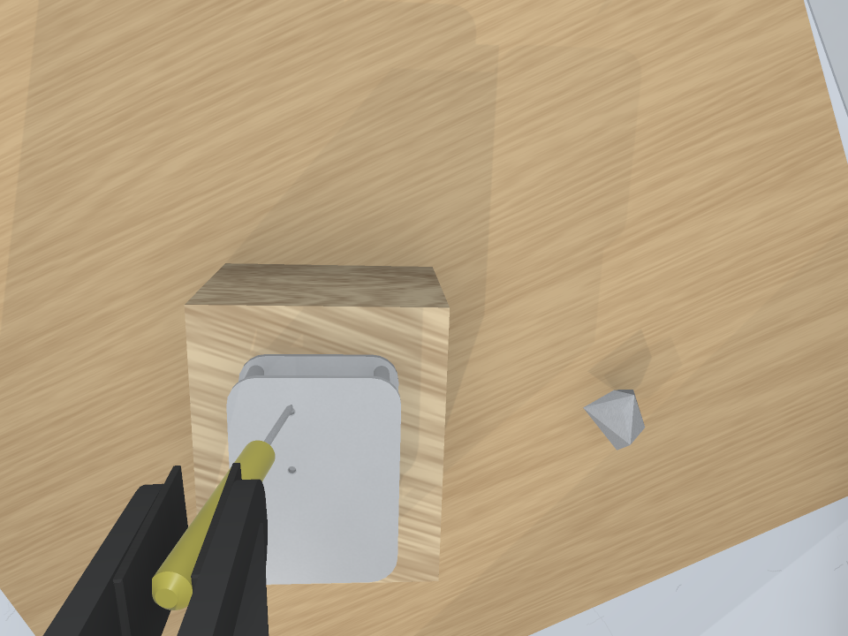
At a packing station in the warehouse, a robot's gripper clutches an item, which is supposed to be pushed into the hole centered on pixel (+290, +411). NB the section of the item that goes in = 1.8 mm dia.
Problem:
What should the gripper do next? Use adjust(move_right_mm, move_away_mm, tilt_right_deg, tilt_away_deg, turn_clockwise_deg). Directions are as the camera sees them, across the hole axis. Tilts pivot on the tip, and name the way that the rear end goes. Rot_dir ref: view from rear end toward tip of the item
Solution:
adjust(0.2, 7.2, 8, -3, 0)

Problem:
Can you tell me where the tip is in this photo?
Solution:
(292, 404)

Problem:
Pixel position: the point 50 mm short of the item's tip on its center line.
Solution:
(229, 500)

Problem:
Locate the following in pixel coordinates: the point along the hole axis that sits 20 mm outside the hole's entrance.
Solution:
(282, 441)

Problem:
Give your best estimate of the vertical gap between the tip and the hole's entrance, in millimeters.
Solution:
11.7 mm

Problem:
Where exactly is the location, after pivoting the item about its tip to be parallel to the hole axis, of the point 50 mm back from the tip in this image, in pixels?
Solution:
(266, 498)

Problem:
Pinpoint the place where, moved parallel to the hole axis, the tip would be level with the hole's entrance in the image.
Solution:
(296, 389)
